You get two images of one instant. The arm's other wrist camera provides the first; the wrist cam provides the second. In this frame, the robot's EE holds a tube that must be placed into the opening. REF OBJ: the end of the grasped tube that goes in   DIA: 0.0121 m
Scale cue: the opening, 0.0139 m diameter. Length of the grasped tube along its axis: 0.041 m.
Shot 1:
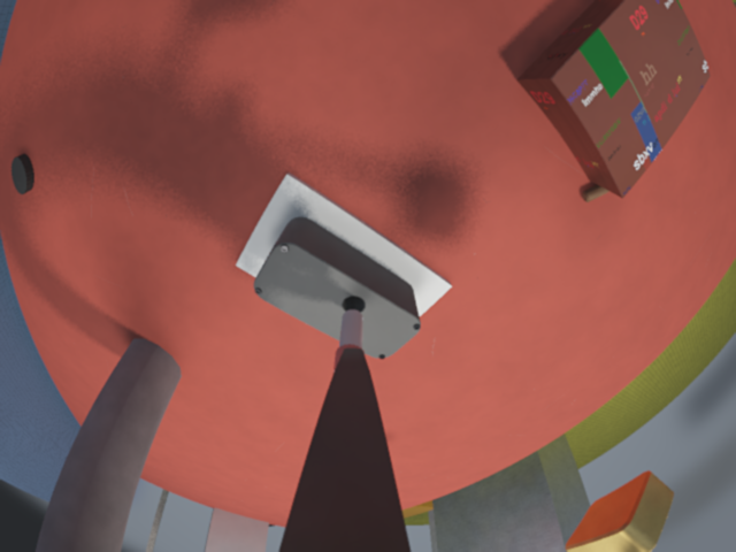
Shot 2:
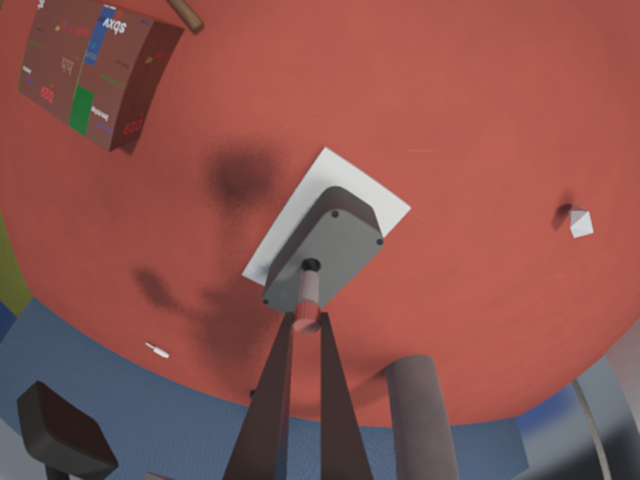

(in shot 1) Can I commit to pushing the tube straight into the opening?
Yes. It's lined up and straight, so slide it straight in.
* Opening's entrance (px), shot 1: [353, 305]
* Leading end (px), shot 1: [352, 316]
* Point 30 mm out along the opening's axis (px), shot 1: [351, 340]
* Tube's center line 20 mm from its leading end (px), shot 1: [351, 341]
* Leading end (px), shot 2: [309, 276]
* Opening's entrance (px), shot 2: [310, 266]
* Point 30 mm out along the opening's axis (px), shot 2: [308, 297]
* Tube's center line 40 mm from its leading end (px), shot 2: [306, 325]
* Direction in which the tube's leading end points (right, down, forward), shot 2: [0.02, -0.57, 0.82]
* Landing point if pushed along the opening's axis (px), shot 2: [310, 266]
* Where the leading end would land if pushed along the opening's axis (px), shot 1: [353, 305]
